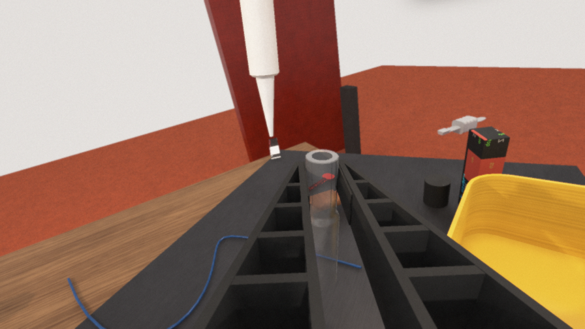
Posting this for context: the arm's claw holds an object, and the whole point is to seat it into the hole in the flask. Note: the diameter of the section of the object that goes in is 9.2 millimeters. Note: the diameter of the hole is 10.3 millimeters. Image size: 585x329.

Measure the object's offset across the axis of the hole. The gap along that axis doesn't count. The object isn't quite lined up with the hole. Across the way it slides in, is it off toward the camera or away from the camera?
away
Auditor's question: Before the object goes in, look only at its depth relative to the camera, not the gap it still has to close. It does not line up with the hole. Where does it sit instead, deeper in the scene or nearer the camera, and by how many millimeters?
Deeper in the scene, 17.1 mm
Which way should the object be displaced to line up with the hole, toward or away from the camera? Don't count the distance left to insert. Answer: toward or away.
toward
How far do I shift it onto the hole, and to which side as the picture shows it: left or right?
25.8 mm to the right
